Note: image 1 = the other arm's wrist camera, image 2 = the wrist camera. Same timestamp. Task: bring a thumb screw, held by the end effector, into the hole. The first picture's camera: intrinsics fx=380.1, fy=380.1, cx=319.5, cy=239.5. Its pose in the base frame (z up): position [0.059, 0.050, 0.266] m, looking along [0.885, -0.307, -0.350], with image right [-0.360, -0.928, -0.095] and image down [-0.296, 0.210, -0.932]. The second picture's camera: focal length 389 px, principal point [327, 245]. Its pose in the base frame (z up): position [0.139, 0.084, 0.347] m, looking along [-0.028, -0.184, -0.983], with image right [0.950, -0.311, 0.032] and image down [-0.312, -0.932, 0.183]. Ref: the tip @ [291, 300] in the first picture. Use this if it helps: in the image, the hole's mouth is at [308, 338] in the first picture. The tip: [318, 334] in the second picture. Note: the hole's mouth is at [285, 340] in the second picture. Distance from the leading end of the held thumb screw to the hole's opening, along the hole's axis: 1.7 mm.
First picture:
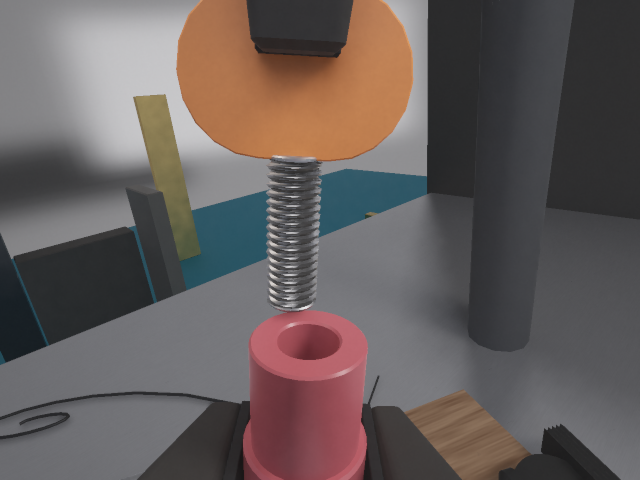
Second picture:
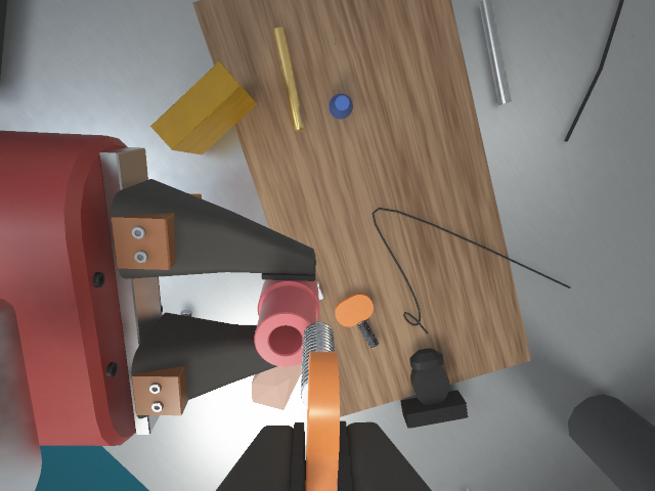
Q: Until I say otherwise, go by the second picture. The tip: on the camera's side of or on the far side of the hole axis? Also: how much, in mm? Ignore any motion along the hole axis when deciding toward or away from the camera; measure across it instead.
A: Camera's side, 4 mm
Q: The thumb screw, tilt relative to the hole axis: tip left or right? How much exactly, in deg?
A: Right, 1°
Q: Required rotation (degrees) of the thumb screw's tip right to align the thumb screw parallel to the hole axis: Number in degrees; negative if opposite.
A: -1
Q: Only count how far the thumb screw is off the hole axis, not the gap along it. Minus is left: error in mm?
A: 11 mm
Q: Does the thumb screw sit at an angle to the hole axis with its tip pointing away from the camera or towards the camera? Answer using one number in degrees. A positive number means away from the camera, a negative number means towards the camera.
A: 0
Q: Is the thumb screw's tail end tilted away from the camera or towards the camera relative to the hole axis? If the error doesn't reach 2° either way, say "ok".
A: ok
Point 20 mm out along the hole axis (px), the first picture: [312, 229]
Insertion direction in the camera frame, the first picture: [-0.04, 0.94, 0.33]
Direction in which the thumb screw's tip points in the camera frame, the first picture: [-0.05, 0.94, 0.34]
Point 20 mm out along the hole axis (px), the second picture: [282, 380]
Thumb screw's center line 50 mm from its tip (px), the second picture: [321, 468]
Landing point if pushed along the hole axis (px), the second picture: [318, 331]
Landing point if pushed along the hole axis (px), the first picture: [291, 308]
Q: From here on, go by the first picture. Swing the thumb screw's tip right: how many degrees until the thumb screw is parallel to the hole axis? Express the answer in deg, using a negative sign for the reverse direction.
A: 0
